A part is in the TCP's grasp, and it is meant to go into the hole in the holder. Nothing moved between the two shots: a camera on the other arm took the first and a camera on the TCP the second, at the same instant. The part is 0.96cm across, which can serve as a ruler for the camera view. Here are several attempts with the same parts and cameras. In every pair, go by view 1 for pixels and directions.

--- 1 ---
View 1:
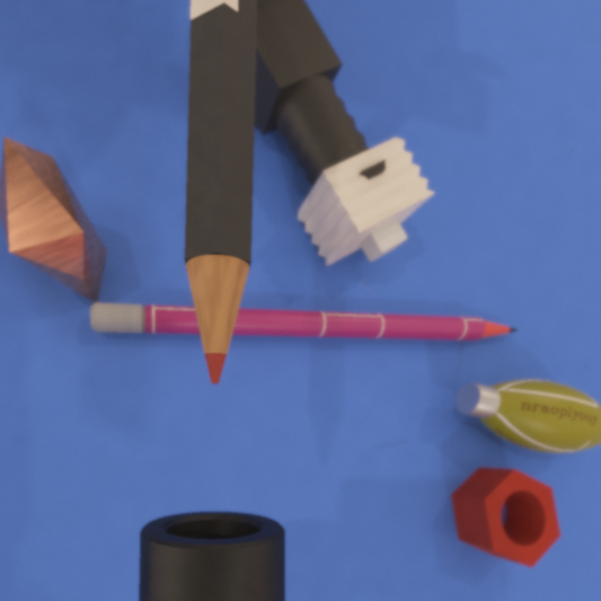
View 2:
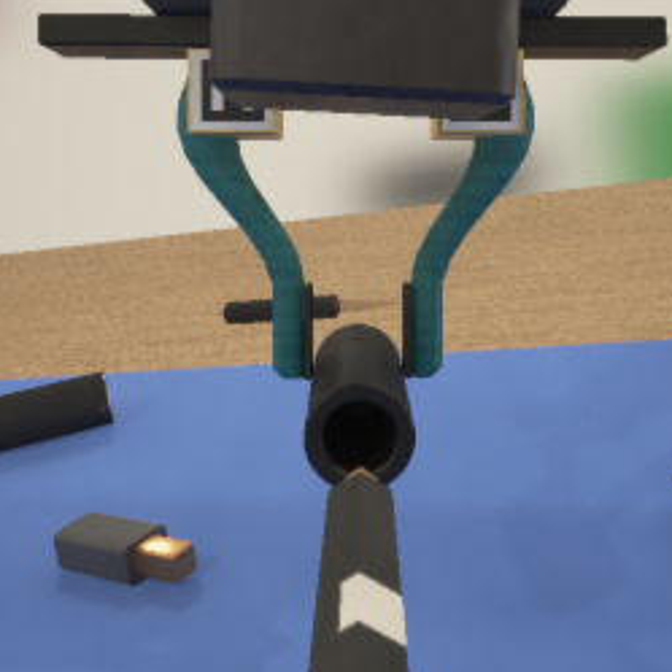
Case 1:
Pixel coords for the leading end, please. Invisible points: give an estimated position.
[215, 383]
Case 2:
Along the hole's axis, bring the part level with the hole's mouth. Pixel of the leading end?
[213, 528]

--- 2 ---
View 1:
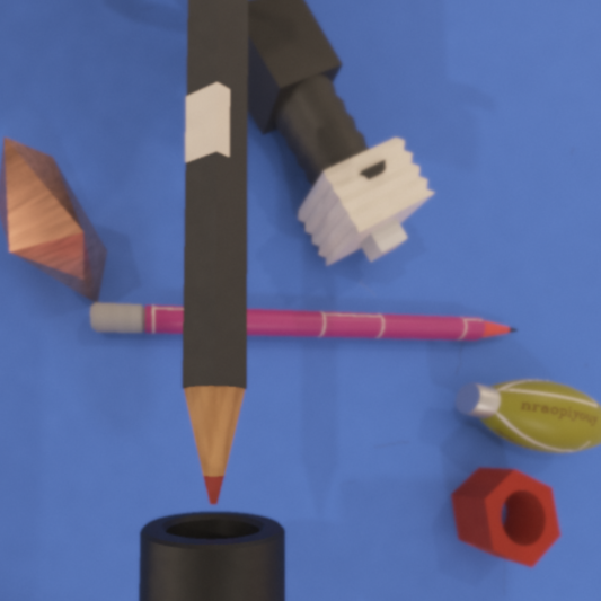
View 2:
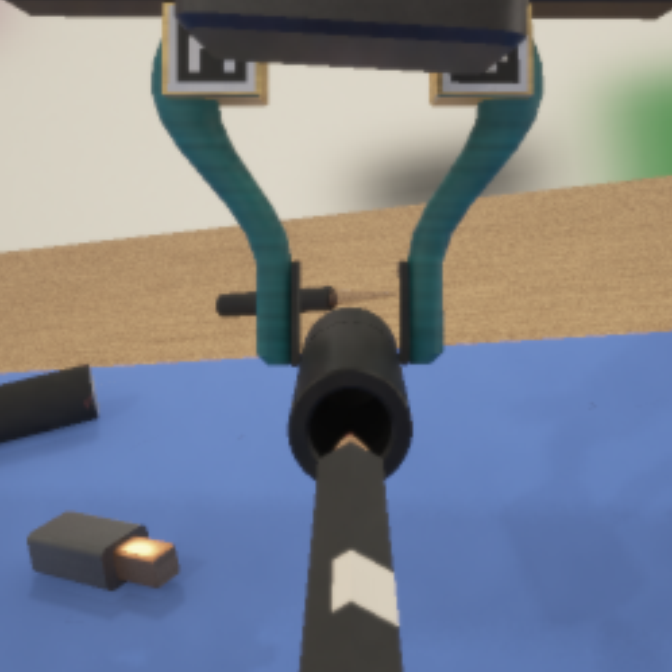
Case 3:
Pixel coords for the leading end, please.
[213, 504]
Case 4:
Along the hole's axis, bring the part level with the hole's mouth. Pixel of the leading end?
[213, 525]

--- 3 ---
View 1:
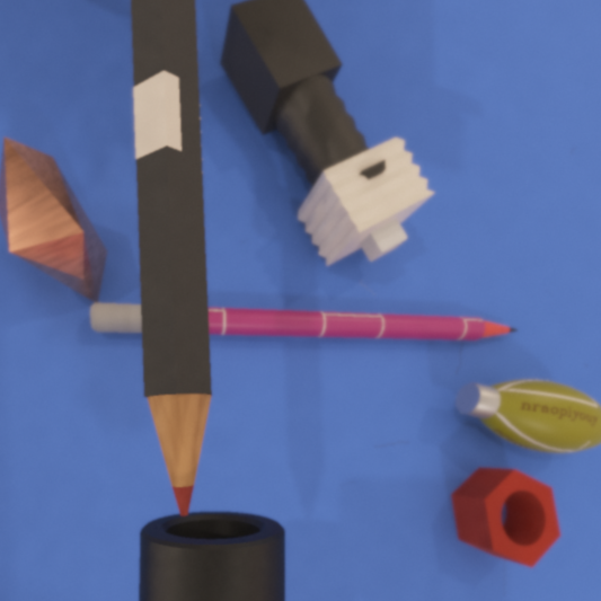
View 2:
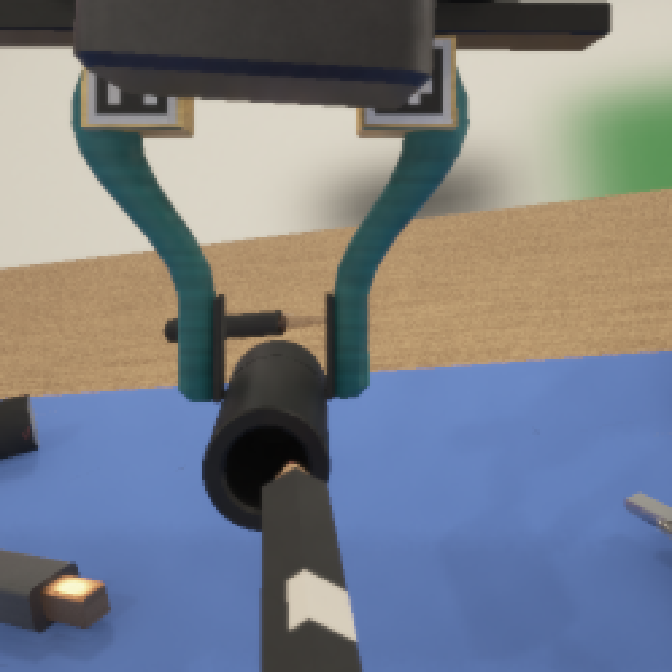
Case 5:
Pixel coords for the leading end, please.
[184, 514]
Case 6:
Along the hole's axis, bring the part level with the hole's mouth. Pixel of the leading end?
[184, 527]

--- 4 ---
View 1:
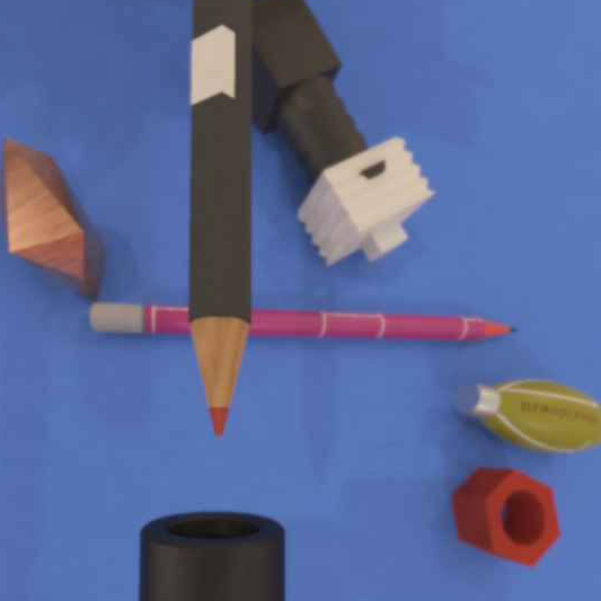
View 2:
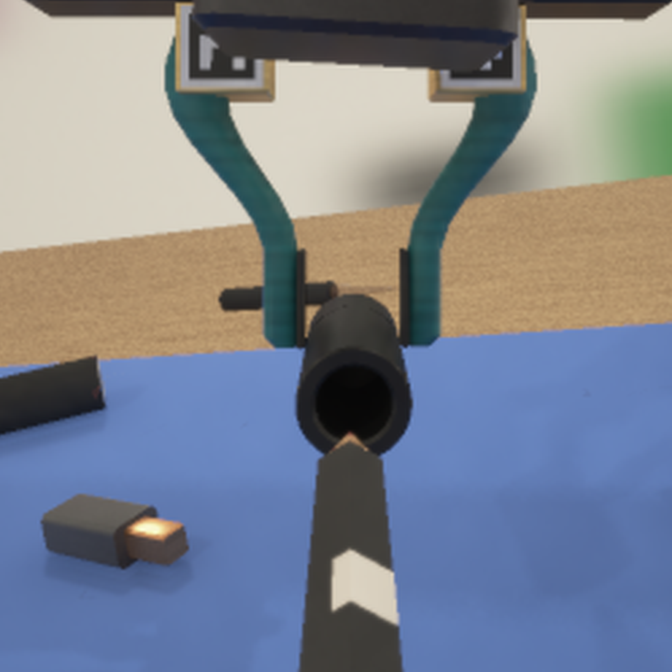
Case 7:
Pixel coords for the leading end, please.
[218, 435]
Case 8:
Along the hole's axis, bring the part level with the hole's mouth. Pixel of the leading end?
[218, 523]

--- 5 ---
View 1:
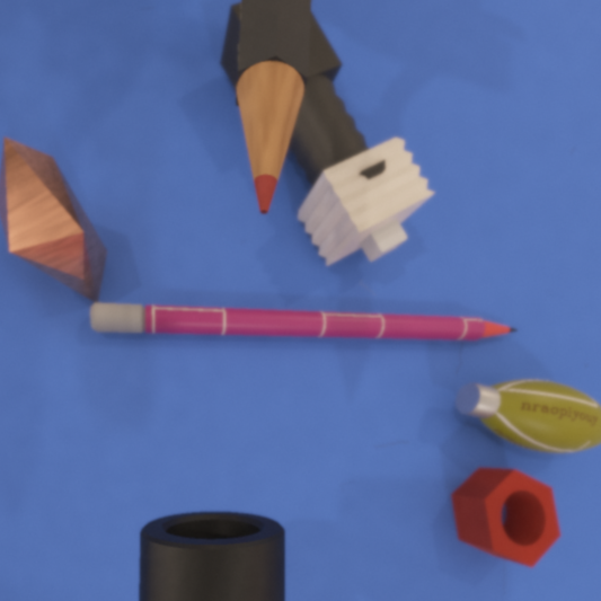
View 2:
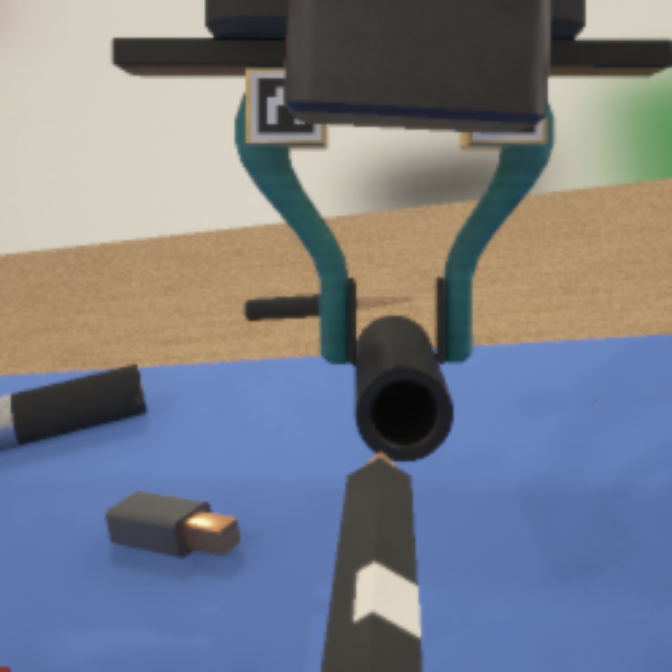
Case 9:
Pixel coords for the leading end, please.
[264, 212]
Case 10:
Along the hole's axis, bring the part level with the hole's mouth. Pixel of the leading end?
[264, 538]
